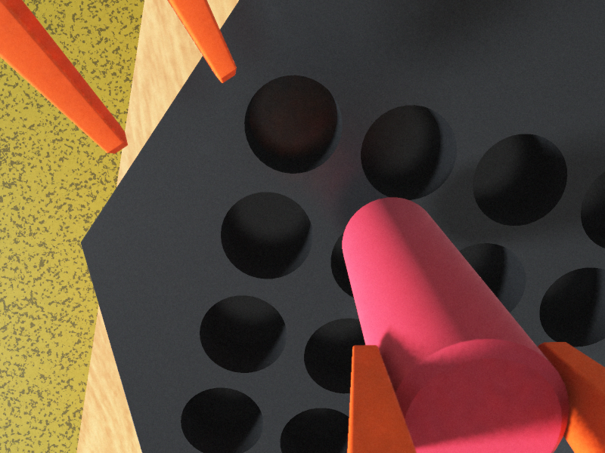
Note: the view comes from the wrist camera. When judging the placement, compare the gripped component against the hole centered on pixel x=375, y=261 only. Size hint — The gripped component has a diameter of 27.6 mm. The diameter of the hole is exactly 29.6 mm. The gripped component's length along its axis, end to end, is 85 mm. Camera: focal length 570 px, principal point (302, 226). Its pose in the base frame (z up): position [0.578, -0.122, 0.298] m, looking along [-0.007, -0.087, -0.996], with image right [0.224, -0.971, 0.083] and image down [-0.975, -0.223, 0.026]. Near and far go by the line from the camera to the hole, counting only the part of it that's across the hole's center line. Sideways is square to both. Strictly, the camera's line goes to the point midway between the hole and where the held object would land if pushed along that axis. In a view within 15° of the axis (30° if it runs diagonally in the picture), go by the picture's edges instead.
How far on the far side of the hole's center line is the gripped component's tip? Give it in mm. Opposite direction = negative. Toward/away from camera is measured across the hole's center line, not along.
-11.3
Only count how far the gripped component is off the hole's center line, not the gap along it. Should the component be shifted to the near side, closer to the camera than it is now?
No
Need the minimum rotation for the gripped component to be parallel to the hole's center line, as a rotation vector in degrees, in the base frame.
[0, 0, 0]
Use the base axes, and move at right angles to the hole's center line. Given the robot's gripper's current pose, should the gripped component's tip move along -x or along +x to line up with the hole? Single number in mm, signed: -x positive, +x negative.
+12.1
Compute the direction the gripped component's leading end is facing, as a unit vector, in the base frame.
[0.28, 0.00, -0.96]
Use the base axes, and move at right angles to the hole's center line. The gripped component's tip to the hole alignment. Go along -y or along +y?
-y
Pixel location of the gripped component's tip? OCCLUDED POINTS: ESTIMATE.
(388, 241)
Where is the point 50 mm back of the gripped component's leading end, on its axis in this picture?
(428, 319)
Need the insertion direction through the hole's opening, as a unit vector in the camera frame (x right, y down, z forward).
[-0.01, -0.31, 0.95]
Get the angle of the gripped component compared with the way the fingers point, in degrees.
3°
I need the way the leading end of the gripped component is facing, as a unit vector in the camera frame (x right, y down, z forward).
[-0.02, -0.30, 0.95]
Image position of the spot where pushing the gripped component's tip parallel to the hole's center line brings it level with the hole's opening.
(380, 223)
